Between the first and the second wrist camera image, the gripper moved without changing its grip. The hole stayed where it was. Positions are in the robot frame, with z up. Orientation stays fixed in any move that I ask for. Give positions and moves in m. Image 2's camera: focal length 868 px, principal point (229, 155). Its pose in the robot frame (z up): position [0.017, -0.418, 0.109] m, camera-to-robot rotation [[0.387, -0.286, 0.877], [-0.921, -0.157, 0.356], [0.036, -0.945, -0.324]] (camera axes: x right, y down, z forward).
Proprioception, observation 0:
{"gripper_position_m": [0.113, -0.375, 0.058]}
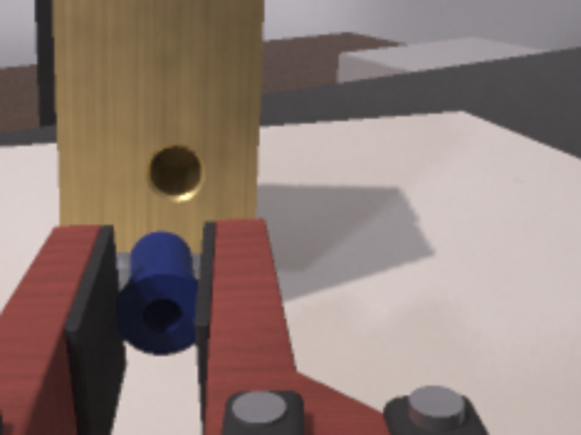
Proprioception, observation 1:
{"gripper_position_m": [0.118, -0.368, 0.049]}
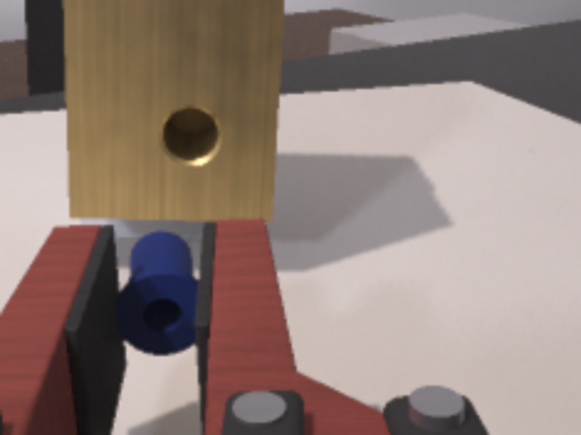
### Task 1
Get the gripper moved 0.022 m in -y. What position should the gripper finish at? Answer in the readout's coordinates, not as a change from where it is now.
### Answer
[0.118, -0.390, 0.049]
